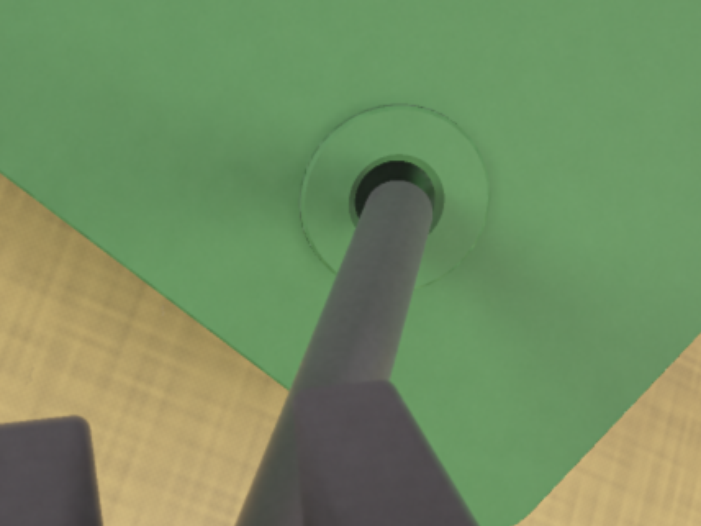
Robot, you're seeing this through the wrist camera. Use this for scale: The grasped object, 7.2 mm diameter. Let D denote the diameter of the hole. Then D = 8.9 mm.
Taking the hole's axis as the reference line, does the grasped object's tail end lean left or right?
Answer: Left

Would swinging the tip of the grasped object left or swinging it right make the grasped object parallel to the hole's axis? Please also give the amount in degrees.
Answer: Left, 19 deg

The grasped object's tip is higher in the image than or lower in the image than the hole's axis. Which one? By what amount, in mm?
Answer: Lower, 1 mm

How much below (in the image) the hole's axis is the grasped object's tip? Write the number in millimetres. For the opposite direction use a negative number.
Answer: +1

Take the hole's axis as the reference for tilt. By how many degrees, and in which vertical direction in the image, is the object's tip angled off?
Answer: 8° up

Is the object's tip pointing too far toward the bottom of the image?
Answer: No

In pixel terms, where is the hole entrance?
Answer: (396,202)

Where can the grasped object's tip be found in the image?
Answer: (398,212)

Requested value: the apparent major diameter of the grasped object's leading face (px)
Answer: 68 px

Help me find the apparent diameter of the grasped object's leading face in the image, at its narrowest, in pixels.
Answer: 62 px

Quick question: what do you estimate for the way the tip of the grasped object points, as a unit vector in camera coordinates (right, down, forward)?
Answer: [0.26, -0.40, 0.88]

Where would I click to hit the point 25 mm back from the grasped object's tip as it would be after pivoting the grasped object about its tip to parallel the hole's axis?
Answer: (461,281)

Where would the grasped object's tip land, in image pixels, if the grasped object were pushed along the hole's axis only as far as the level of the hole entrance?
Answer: (393,207)
